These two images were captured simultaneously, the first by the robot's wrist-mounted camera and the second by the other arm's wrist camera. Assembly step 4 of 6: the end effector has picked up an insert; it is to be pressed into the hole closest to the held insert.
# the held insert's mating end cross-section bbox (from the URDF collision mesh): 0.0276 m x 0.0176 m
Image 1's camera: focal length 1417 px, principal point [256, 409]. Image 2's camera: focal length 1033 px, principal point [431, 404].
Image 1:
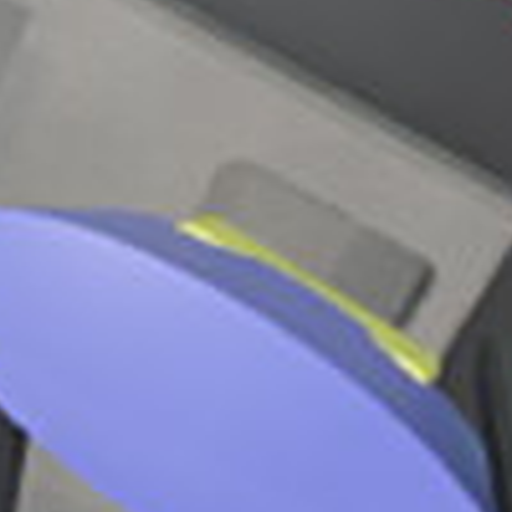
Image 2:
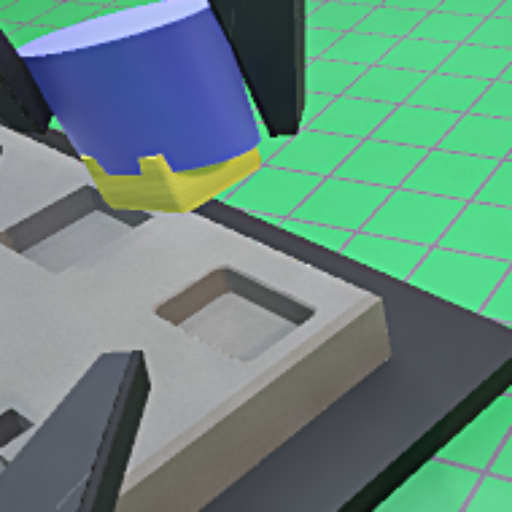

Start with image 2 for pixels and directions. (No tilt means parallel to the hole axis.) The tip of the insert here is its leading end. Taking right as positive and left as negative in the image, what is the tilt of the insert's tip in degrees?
9°
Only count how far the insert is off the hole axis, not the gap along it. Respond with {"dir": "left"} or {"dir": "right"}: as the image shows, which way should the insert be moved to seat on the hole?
{"dir": "right"}
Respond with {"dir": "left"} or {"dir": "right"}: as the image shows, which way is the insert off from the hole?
{"dir": "left"}
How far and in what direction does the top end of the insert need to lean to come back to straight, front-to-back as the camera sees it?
14° toward the camera
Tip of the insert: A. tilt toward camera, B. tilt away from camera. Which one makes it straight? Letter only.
B
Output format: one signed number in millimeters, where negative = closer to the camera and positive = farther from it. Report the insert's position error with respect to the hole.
1
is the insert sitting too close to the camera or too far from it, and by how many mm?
too far from the camera, 1 mm
